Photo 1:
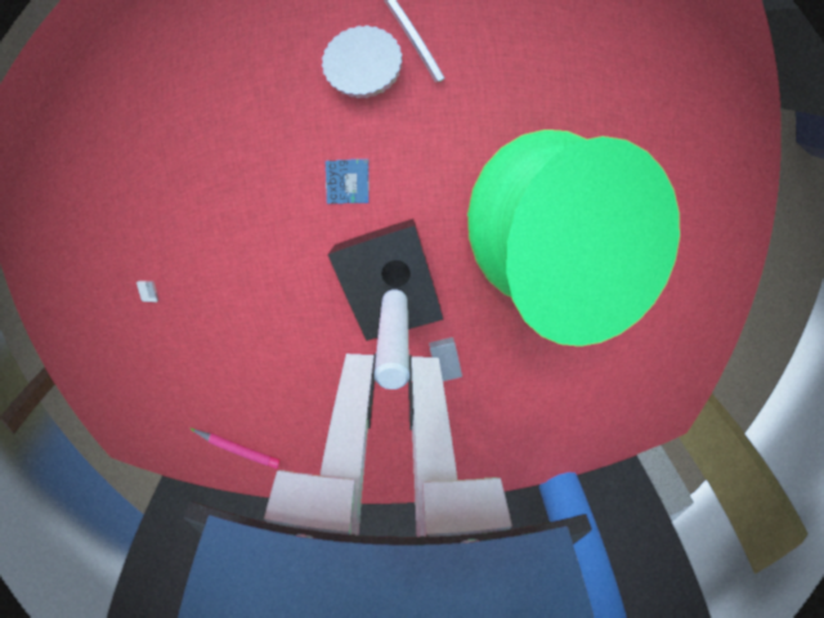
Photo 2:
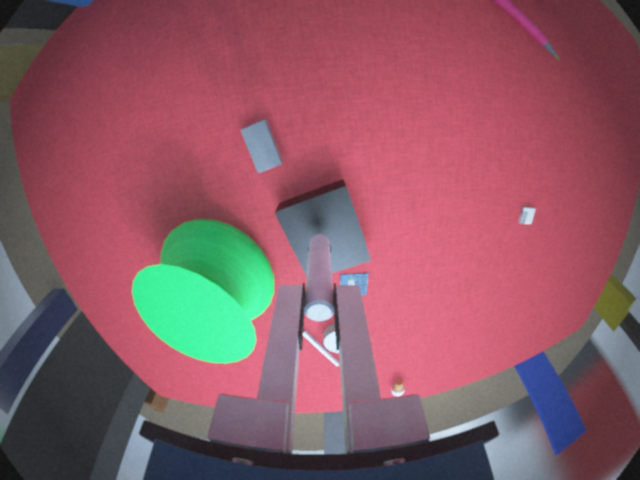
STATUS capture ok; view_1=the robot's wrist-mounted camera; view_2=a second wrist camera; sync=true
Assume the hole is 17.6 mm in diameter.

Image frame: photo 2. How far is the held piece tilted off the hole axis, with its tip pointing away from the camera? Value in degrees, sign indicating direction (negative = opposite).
0
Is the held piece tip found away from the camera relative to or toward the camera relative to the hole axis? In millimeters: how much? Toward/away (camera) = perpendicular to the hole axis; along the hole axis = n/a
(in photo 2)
Toward, 12.2 mm
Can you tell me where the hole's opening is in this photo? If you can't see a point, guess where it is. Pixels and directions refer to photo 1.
(395, 273)
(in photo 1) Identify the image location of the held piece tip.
(394, 299)
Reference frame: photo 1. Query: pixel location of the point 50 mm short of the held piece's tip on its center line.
(392, 351)
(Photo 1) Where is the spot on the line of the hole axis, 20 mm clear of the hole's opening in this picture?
(395, 287)
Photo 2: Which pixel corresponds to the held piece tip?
(319, 241)
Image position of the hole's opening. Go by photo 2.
(319, 249)
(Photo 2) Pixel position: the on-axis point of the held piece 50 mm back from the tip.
(319, 287)
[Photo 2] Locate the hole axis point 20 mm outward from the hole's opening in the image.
(319, 264)
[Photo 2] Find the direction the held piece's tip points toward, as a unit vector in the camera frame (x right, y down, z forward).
[0.00, -0.47, 0.88]
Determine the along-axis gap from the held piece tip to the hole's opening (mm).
10.4 mm
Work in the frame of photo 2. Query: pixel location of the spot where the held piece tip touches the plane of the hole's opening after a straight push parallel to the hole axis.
(319, 235)
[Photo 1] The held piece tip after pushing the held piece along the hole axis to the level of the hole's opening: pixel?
(395, 292)
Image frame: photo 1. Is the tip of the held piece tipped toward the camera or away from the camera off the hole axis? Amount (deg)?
0 degrees
